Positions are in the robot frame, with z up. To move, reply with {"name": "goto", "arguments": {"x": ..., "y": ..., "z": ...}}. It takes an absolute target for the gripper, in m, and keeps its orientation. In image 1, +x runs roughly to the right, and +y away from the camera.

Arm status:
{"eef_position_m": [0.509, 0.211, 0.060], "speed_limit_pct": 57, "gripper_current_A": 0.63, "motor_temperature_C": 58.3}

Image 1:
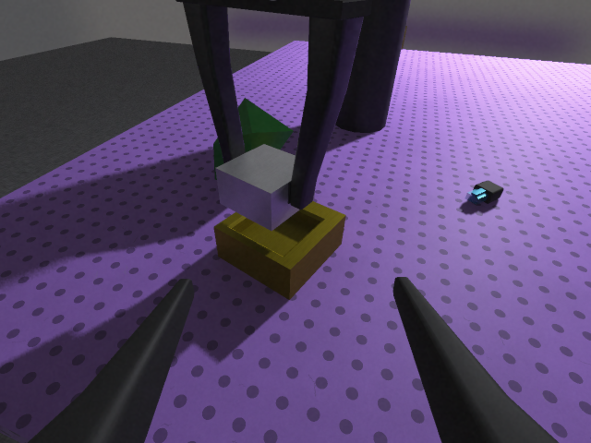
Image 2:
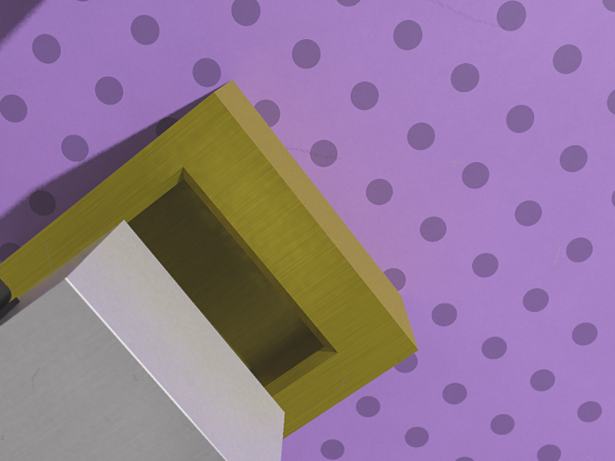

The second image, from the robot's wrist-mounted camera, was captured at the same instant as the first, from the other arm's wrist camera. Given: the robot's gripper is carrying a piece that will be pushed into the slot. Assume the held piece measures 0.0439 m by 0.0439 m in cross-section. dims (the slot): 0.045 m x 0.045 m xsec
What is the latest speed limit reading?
57%

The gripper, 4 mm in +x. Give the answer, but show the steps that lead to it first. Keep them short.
Now at [0.509, 0.211, 0.060]
Move by [0.004, 0.000, 0.000]
x: 0.509 + 0.004 = 0.513
y: 0.211 + 0.000 = 0.211
z: 0.060 + 0.000 = 0.060
So: {"name": "goto", "arguments": {"x": 0.513, "y": 0.211, "z": 0.060}}

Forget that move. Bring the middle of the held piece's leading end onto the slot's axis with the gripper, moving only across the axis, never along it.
{"name": "goto", "arguments": {"x": 0.515, "y": 0.214, "z": 0.060}}
